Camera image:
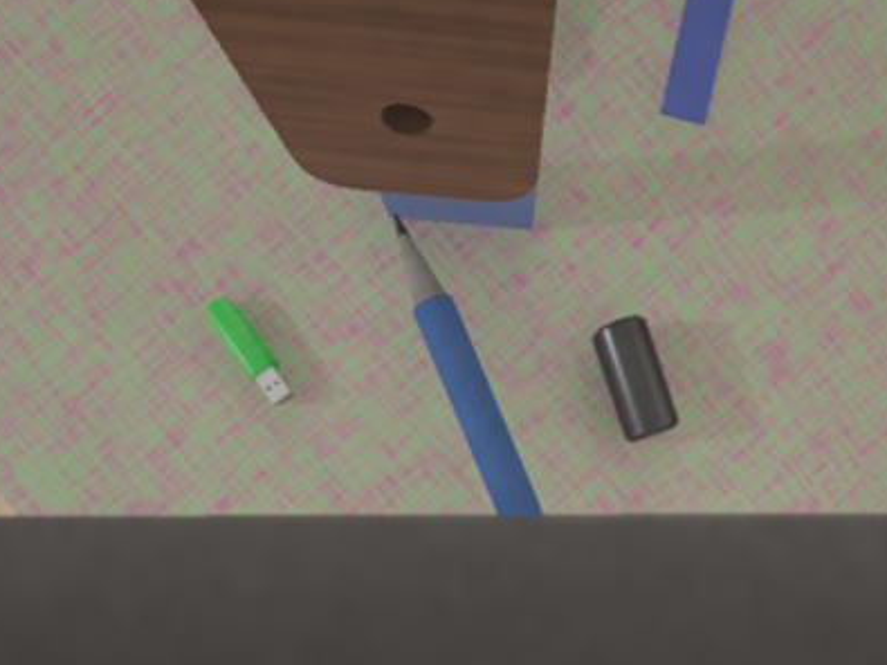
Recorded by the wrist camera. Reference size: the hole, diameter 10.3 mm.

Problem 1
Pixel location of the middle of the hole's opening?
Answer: [408, 120]
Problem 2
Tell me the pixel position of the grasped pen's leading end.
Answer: [394, 214]
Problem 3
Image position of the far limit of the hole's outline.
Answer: [407, 135]
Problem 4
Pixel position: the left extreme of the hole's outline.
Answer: [380, 115]
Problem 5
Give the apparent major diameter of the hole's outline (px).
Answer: 57
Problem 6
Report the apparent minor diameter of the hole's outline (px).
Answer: 30
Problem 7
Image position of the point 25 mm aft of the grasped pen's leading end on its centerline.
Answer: [449, 344]
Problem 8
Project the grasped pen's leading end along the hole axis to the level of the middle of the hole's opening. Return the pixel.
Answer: [400, 94]
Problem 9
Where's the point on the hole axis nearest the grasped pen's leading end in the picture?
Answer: [402, 232]
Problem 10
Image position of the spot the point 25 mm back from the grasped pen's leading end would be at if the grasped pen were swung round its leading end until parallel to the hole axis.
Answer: [388, 356]
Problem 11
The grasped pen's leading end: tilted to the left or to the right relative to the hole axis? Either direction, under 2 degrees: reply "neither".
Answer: Left
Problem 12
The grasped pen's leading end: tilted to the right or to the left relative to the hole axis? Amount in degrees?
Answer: 24.7 degrees left
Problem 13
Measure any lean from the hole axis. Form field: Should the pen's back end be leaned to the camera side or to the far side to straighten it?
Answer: The back end should be leaned 9.7° to the far side.
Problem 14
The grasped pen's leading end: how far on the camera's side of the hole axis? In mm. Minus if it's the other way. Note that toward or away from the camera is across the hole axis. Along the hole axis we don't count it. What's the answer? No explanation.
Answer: +8
